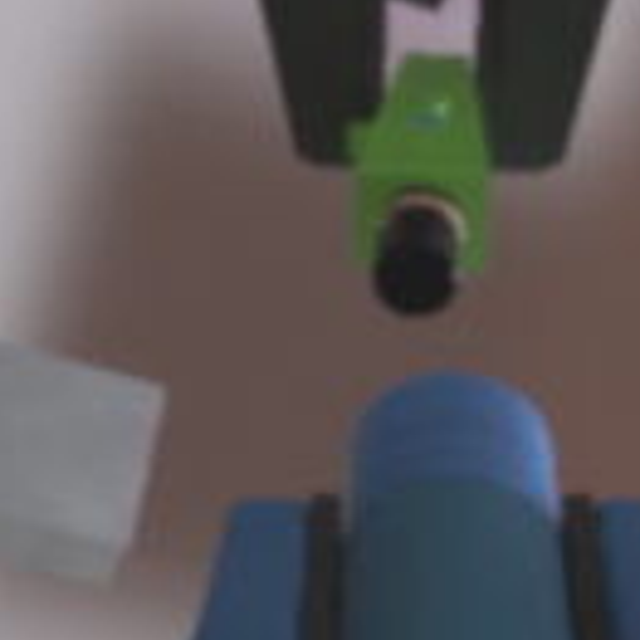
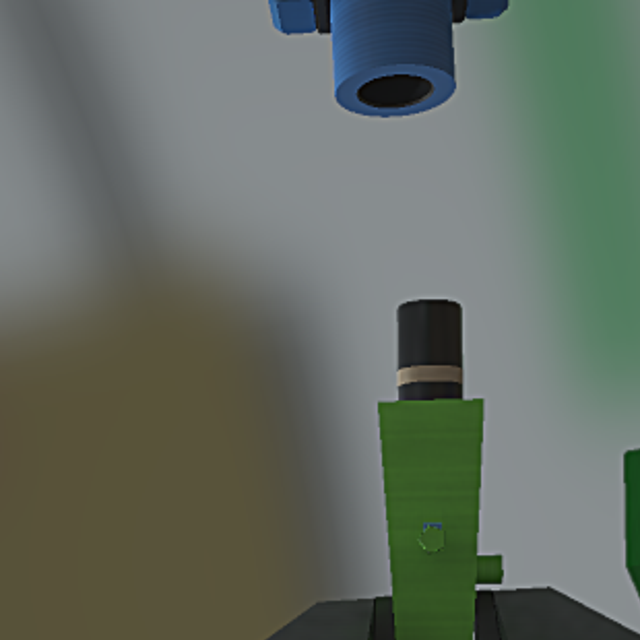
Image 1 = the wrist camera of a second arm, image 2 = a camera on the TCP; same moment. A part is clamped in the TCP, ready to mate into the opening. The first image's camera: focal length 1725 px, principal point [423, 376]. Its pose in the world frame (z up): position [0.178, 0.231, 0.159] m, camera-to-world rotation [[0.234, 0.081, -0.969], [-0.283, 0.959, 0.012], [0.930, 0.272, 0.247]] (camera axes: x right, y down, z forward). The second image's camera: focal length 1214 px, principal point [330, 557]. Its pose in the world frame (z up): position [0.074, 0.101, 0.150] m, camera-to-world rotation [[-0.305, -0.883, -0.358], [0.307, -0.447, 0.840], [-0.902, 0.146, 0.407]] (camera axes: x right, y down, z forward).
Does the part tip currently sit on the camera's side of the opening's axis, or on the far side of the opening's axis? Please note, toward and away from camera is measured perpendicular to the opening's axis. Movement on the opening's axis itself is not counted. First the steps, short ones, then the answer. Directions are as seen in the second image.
The second image: tip at [429, 306], opening at [395, 92]
The first image: tip at [415, 280], opening at [449, 458]
Let g be the gap along the axis, d the offset away from the second image's camera, and s the offset to the right in the second image
s ≈ 2.3 mm
In the second image it looks 21.7 mm out along the axis: 0.92 g + 0.4 d = 21.7
In the first image it looks 13.8 mm out along the axis: 0.54 g - 0.84 d + 0.05 s = 13.8
Solving: g = 24.0 mm, d = -0.9 mm
Answer: Camera's side

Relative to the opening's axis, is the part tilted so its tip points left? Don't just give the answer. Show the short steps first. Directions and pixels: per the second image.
Tip at [429, 306]
30 mm back along its center line: [433, 587]
If it were straight, that would be at [445, 586]
The difference has a component of 11.8 px left
At about 9.48 px/mm, that's 11.8 / 9.48 = 1.2 mm
Its tail end leans asin(1.2 / 30) = 2° that way, so its tip points right
Answer: No

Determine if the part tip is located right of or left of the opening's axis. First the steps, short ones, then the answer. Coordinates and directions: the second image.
Tip at [429, 306], opening at [395, 92]
Gap along the axis ≈ 24.0 mm
Pushed straight in, it lands at [416, 87]
Its miss has a component of 21.5 px right
Scale that way ≈ 9.27 px/mm
Offset = 21.5 / 9.27 = 2.3 mm
Answer: Right

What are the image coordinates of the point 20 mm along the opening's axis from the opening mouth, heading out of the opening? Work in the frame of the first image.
[445, 314]

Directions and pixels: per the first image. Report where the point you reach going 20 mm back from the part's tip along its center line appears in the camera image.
[425, 179]

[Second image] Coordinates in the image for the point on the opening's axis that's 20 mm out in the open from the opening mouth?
[405, 273]

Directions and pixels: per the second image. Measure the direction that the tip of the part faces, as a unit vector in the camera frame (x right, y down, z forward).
[-0.01, -1.00, 0.03]

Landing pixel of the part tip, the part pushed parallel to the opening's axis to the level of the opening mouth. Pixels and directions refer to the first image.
[413, 448]

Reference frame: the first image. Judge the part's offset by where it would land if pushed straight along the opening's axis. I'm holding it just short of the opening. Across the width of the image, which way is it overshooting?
To the left.

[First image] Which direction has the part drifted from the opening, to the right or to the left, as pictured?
It has drifted to the left.
